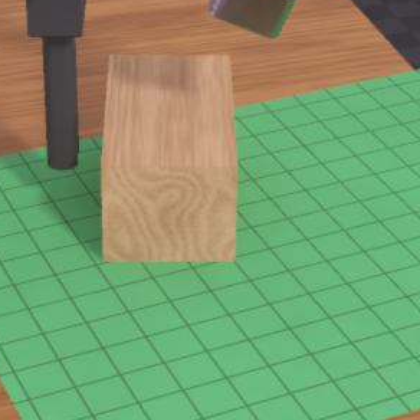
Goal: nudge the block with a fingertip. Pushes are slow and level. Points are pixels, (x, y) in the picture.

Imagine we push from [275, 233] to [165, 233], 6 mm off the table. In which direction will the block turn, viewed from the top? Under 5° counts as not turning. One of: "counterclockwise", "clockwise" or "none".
clockwise
